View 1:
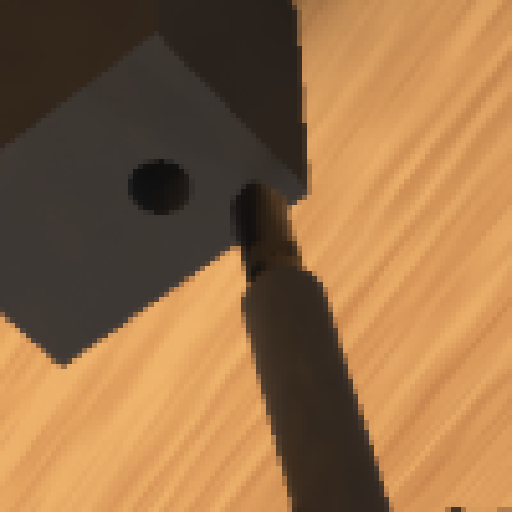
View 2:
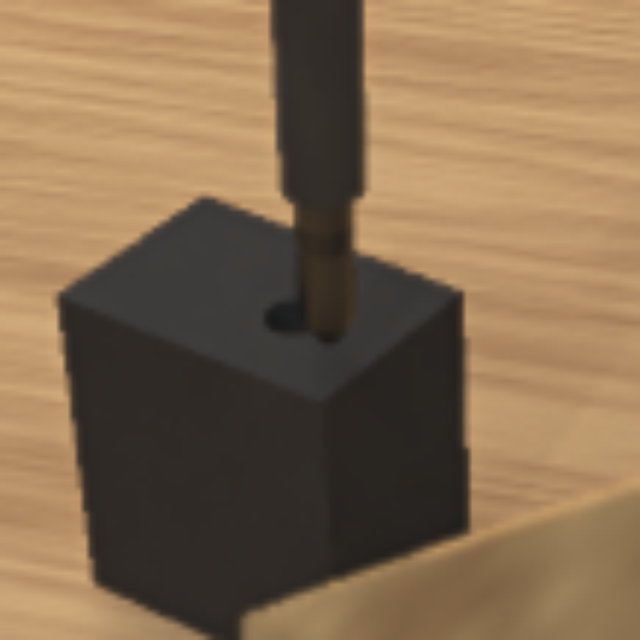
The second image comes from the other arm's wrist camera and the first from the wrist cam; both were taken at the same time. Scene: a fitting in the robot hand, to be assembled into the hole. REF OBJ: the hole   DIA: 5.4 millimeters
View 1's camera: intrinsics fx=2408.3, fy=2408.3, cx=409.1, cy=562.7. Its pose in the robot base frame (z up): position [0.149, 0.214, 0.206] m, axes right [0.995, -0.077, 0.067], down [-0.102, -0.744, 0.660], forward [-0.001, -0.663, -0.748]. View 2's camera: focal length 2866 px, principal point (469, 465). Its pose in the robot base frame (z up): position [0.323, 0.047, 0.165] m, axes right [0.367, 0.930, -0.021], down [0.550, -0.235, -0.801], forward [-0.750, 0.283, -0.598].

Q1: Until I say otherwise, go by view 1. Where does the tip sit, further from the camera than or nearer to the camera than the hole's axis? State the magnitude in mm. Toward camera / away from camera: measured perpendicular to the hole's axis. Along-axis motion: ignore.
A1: 1.4 mm nearer
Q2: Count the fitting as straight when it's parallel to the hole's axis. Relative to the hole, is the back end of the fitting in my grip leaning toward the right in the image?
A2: Yes
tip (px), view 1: (252, 191)
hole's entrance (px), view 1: (160, 187)
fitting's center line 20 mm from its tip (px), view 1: (292, 333)
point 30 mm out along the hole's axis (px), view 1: (156, 404)
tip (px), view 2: (329, 337)
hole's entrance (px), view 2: (295, 317)
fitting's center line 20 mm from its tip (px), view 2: (321, 142)
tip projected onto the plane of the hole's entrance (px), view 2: (330, 364)
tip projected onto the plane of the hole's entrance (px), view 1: (251, 174)
